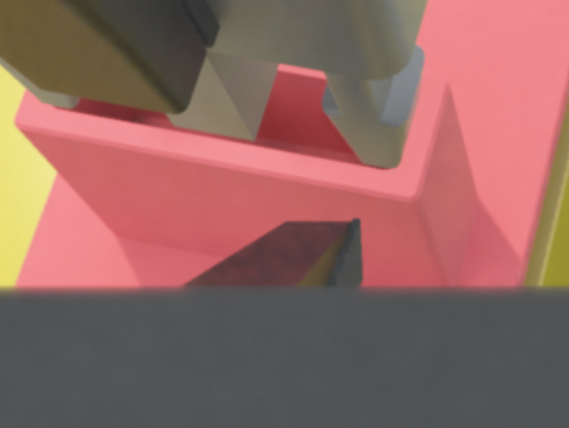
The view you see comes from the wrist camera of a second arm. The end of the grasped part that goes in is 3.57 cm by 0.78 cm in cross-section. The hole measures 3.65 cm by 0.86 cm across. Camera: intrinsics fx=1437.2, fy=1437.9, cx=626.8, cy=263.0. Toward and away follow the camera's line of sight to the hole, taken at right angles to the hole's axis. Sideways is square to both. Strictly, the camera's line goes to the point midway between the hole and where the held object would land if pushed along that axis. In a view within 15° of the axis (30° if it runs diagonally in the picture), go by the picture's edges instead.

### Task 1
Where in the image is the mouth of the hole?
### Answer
[231, 101]

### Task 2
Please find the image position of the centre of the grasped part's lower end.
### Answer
[229, 95]

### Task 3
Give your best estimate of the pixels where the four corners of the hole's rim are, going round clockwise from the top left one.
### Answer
[72, 32], [419, 95], [397, 172], [43, 106]

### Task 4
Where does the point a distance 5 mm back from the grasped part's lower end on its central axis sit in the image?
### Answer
[213, 67]

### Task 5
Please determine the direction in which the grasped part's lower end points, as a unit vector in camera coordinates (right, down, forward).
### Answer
[0.00, 0.35, 0.94]

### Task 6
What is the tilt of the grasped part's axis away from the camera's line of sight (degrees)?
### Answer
31°

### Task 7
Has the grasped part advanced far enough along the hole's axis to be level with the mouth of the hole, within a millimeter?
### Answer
No

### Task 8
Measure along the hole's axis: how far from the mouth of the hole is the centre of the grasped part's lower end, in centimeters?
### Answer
1.81 cm

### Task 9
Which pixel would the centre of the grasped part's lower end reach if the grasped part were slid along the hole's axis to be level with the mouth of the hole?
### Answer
[277, 180]

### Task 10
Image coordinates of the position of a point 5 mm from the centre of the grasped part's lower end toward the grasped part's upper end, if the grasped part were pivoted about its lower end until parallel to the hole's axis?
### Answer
[213, 67]

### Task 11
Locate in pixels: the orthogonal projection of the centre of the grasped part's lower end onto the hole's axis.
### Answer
[178, 7]

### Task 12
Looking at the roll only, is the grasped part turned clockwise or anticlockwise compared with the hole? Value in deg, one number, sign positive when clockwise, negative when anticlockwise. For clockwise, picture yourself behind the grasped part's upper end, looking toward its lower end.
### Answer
0

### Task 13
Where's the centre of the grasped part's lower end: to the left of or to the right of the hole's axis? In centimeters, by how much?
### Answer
Right, 0.01 cm

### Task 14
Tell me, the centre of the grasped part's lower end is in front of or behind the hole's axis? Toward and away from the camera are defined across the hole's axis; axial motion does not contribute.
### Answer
In front

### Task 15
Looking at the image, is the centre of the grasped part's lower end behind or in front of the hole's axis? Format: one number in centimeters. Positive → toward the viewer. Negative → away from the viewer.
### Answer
1.02

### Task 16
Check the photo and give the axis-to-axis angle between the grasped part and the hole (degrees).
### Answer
0°
